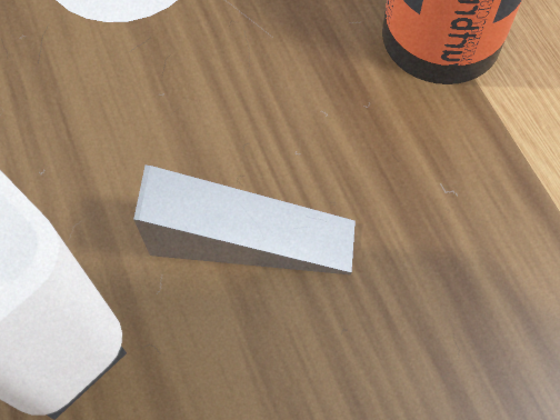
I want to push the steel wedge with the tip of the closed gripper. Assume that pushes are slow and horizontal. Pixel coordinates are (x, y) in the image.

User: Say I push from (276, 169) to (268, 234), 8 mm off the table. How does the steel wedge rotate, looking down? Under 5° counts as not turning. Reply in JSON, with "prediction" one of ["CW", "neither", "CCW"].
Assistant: {"prediction": "CW"}
